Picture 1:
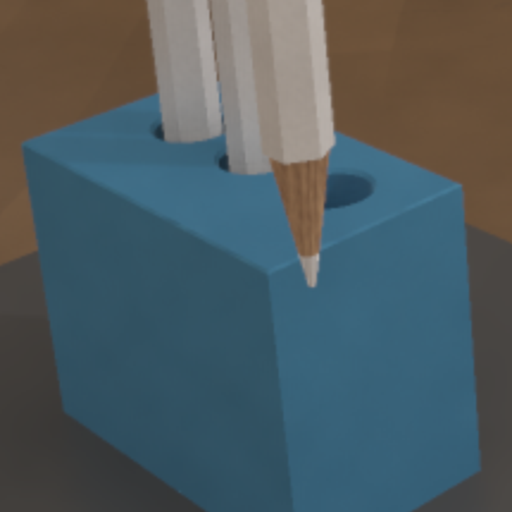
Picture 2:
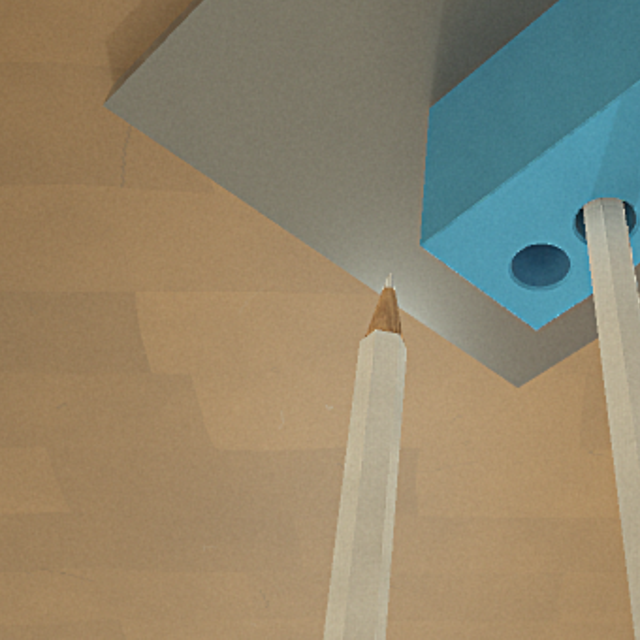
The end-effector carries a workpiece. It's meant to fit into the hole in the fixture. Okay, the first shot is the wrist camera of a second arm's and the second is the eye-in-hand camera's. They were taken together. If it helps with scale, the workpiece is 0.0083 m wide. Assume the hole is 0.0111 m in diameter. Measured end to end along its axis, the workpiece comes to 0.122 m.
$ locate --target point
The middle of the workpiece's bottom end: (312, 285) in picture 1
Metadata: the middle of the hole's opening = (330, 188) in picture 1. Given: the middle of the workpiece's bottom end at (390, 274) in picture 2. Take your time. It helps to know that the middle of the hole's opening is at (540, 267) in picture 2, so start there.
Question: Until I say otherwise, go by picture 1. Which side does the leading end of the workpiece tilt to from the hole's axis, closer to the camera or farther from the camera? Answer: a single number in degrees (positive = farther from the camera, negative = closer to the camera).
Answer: 0

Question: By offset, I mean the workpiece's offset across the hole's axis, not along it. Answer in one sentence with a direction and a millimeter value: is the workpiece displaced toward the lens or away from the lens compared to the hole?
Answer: It is displaced 27.8 mm toward the lens.

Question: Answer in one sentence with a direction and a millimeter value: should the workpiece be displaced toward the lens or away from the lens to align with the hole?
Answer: It should be displaced 27.8 mm away from the lens.

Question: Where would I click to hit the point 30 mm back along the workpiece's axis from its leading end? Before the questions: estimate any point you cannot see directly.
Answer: (288, 46)

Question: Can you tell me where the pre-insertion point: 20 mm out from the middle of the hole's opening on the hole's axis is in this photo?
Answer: (317, 46)

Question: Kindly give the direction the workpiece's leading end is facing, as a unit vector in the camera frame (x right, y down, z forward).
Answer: [0.04, 0.93, 0.36]

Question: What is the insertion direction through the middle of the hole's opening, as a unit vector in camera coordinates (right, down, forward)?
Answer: [0.04, 0.93, 0.36]

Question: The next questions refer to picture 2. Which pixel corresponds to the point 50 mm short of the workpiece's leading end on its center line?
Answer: (367, 510)

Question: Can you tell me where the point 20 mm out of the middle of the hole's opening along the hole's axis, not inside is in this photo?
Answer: (546, 348)

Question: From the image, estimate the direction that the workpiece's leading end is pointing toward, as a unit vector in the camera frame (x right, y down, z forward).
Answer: [-0.01, -0.63, 0.78]

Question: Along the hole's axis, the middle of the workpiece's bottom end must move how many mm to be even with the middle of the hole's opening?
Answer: 1.0 mm

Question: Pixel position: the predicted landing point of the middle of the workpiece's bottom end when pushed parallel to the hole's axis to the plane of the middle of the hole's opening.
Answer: (390, 271)

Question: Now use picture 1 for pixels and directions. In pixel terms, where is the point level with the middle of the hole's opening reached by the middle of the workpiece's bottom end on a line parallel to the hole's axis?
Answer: (313, 293)

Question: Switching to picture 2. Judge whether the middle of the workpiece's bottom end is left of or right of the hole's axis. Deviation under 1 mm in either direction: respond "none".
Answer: Left

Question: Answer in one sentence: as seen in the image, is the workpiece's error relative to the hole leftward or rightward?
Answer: Its error is leftward.
